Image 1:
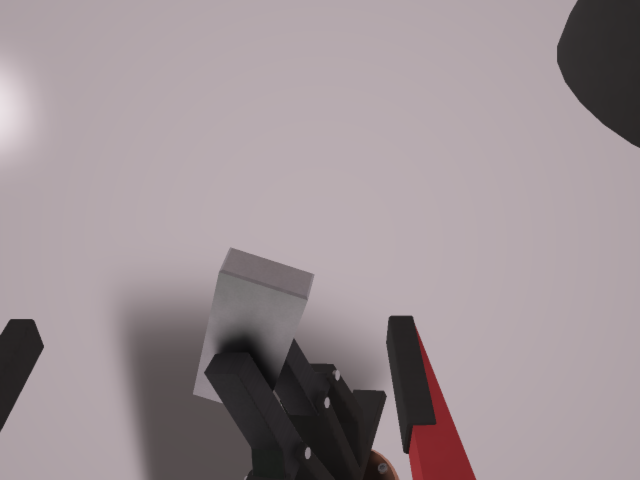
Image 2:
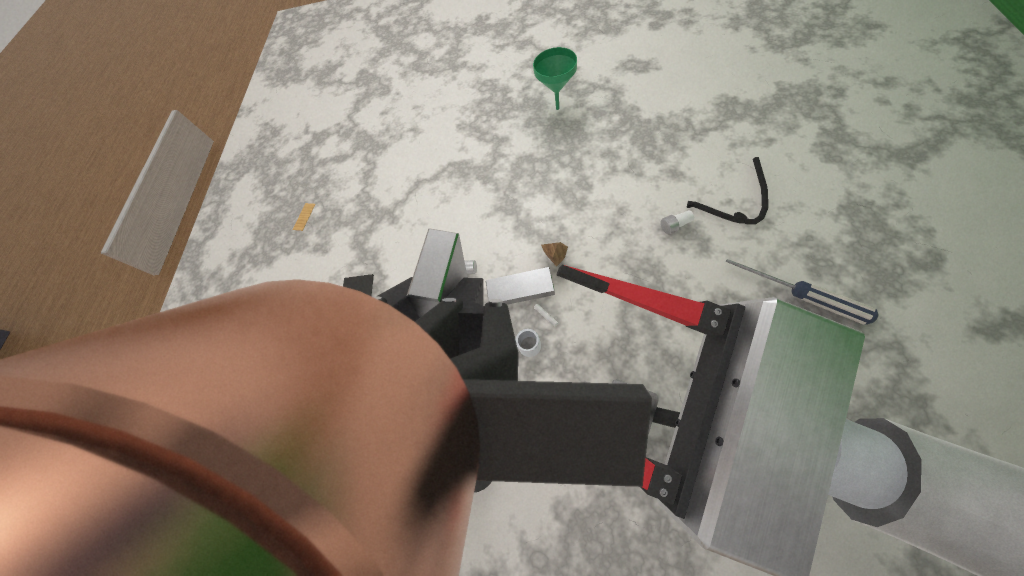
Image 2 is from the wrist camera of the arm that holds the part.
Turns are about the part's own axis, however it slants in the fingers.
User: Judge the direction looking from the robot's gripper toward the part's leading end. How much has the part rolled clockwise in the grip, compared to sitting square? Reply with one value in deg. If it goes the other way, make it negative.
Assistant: 8

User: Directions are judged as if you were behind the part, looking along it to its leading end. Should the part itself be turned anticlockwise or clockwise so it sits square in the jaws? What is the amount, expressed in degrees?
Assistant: 8 degrees anticlockwise

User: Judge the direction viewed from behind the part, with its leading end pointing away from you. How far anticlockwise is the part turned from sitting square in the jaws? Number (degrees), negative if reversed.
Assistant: -8
